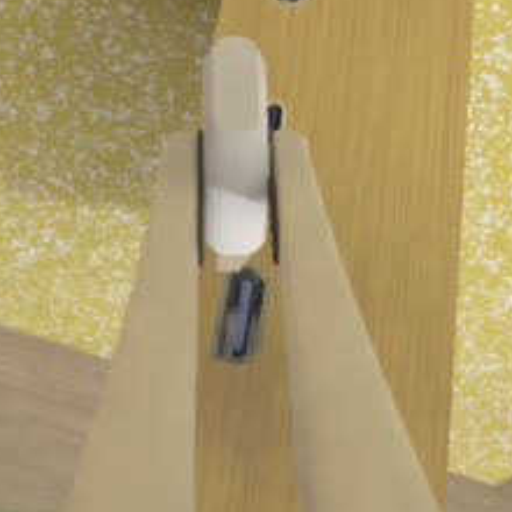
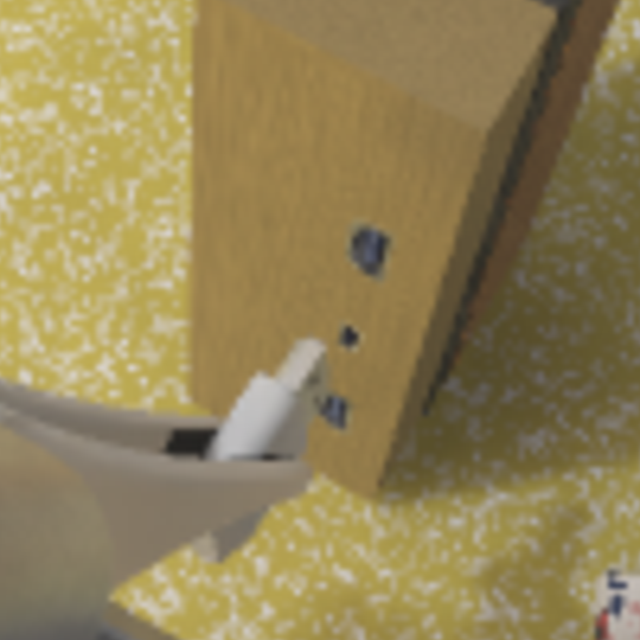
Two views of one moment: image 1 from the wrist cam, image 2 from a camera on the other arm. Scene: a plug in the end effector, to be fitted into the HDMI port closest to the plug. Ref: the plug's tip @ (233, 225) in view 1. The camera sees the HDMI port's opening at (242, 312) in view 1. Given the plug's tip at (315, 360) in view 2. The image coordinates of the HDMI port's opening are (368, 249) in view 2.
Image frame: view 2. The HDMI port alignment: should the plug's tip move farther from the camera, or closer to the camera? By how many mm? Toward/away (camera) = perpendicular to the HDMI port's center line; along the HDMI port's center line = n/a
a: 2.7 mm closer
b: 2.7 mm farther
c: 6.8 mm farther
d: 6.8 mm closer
a
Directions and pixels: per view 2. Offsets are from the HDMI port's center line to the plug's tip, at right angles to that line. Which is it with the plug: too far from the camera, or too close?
Too far from the camera, 2.7 mm.
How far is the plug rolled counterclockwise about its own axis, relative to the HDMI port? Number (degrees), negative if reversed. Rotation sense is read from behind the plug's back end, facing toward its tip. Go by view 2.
9.1
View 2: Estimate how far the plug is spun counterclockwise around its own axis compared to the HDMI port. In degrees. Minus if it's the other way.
9.1
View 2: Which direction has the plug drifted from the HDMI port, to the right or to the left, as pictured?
It has drifted to the right.
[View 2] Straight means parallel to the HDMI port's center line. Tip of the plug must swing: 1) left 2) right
1
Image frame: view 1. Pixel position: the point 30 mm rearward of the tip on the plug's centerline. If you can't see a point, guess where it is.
(235, 89)
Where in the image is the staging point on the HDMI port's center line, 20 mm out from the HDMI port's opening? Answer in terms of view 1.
(240, 236)
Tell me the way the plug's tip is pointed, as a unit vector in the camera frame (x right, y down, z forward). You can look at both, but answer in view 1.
[0.02, 0.57, 0.82]
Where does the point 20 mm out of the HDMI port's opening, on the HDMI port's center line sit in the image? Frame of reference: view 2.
(301, 360)
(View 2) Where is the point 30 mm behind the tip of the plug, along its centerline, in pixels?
(204, 533)
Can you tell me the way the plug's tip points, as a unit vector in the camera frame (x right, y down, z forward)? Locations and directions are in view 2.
[0.52, -0.74, 0.43]
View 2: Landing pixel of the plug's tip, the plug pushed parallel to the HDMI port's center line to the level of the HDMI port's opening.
(374, 262)
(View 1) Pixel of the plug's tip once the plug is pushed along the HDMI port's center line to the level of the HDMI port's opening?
(235, 292)
